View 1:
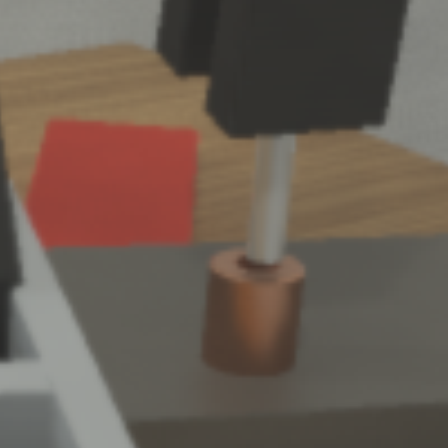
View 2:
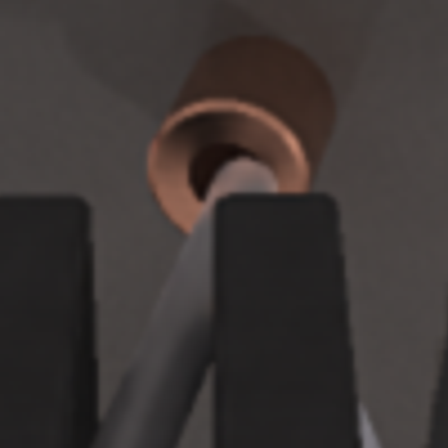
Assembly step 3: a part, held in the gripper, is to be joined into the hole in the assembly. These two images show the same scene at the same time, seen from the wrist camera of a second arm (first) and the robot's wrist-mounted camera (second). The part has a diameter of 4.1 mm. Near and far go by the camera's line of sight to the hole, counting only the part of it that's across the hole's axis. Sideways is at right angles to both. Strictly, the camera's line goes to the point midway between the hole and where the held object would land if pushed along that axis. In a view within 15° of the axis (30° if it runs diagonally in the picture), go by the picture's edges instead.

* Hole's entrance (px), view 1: [257, 263]
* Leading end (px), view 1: [265, 256]
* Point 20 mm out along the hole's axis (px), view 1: [274, 83]
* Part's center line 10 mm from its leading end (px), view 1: [273, 166]
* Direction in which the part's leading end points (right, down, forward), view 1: [-0.03, 0.98, 0.21]
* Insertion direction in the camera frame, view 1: [-0.03, 0.98, 0.21]
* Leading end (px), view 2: [246, 189]
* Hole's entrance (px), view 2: [226, 178]
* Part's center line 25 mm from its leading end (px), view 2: [157, 393]
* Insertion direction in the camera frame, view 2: [0.22, -0.41, 0.88]
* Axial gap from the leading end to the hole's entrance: 1.3 mm
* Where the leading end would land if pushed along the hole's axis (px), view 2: [250, 179]
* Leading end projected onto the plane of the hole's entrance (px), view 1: [264, 268]
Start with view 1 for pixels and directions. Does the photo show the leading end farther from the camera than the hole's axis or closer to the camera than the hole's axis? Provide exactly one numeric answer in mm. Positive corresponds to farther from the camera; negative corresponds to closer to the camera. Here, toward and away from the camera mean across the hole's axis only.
-1.3
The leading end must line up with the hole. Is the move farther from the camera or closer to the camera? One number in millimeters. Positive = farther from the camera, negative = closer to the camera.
1.3
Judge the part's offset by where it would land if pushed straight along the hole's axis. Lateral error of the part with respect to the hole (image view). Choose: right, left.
Right
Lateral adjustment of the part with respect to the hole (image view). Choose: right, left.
Left
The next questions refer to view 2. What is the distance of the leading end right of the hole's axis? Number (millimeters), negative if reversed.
1.4
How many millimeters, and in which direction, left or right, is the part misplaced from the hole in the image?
1.4 mm, right
